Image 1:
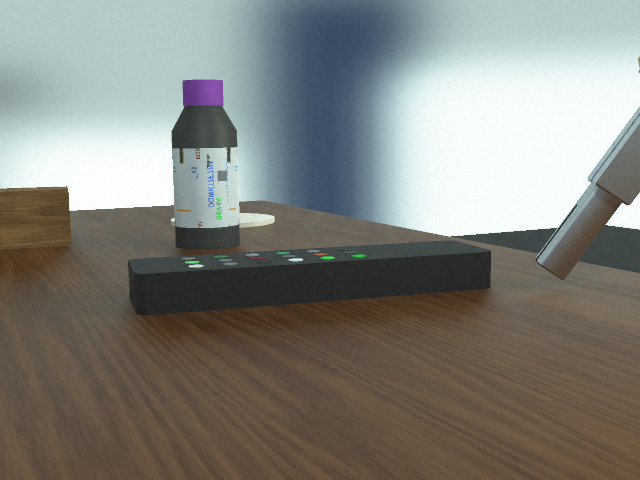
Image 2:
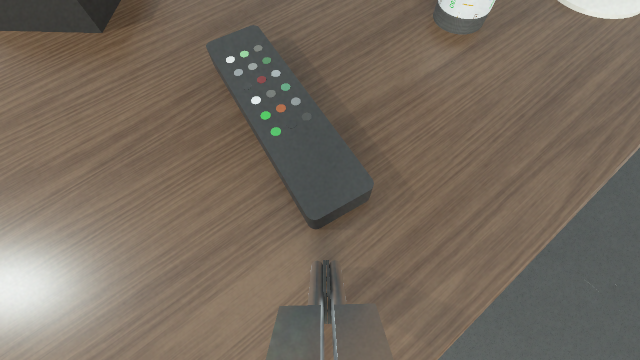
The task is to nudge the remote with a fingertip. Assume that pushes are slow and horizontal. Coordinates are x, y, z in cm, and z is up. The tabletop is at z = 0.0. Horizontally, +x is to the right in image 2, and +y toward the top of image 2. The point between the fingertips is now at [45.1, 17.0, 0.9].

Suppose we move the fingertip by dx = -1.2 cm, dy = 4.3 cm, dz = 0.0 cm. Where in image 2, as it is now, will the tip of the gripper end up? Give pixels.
[307, 203]

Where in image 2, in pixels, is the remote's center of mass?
[280, 113]

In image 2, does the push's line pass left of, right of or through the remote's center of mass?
Through it

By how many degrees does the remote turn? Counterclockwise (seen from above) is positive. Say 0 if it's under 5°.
0
